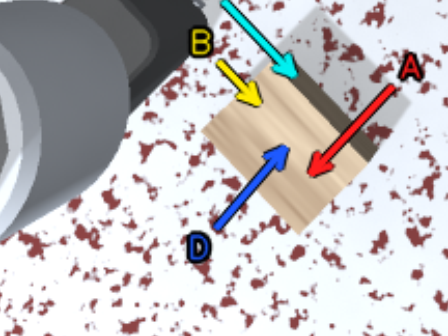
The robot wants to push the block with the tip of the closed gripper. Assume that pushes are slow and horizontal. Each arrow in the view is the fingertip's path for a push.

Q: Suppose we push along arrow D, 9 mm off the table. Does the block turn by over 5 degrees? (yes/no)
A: no
